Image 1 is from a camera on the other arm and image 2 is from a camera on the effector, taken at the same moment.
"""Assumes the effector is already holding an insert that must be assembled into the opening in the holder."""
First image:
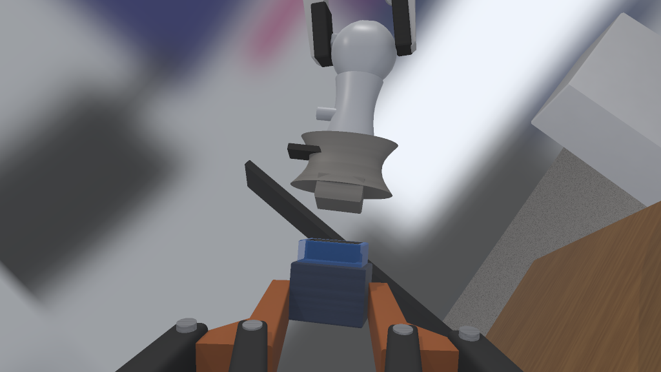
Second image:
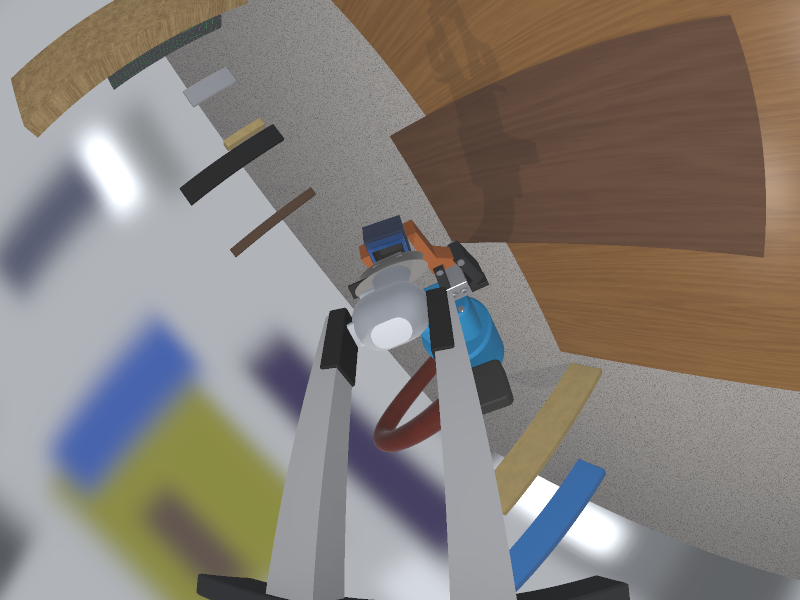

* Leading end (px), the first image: [338, 205]
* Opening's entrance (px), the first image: [334, 241]
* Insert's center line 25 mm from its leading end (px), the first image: [349, 140]
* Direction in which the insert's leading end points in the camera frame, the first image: [-0.16, 0.88, -0.44]
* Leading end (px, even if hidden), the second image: [391, 265]
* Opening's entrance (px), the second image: [389, 255]
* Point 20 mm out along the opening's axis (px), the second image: [394, 279]
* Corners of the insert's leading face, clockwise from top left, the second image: [374, 263], [400, 251], [407, 267], [381, 278]
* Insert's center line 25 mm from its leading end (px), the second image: [391, 279]
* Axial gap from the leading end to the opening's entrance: 11.3 mm
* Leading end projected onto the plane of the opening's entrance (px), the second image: [388, 252]
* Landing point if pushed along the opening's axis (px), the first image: [335, 240]
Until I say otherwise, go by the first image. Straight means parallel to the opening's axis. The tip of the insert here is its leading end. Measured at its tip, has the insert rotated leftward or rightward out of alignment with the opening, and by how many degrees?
Leftward, 5°
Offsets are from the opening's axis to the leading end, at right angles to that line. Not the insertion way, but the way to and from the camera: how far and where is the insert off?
2.0 mm too far from the camera
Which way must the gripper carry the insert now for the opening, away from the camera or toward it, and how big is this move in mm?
Toward the camera, 2.0 mm.
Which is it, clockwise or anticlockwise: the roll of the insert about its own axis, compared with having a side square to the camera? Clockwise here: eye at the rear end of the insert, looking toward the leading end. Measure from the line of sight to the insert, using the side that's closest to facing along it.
Clockwise
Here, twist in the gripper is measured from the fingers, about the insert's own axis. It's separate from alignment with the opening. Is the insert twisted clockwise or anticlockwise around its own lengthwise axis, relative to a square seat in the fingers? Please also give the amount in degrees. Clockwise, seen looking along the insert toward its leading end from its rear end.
9 degrees anticlockwise
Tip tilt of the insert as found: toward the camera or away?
As found, the tip is tilted 23° toward the camera.
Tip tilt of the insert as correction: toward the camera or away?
As correction, the tip should be tilted 23° away from the camera.
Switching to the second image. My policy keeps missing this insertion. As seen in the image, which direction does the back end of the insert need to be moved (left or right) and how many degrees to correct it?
Right, 2 degrees
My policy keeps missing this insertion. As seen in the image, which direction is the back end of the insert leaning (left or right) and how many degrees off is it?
Left, 2 degrees
